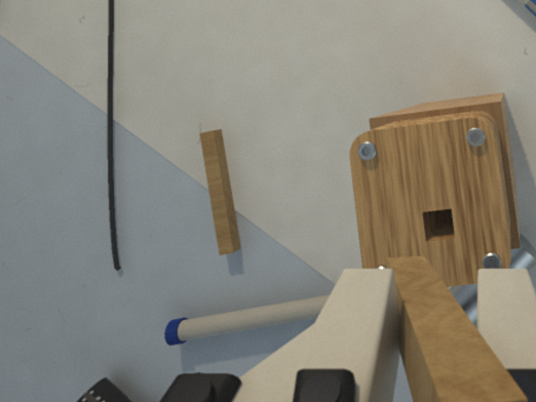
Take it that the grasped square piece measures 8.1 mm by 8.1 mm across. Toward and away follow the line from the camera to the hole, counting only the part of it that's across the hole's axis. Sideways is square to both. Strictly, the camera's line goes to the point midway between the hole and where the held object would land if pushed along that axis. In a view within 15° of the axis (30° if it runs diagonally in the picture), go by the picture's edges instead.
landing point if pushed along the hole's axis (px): (429,230)
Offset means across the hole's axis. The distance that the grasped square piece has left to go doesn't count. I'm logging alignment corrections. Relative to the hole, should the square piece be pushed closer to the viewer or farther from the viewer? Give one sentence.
It should be pushed closer to the viewer.
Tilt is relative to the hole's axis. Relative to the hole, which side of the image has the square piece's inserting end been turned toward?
Left
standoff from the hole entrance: 33.8 mm
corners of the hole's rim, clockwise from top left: (422,212), (451,208), (455,238), (425,241)
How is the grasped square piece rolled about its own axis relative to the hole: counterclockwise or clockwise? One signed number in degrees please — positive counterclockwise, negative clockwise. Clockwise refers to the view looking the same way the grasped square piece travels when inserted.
-9
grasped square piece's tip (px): (405,276)
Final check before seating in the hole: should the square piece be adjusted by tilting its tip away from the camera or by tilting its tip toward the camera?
It should be adjusted by tilting its tip 15° toward the camera.
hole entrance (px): (438,225)
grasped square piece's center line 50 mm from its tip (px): (448,371)
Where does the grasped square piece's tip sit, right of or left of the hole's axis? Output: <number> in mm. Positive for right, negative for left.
-1.6
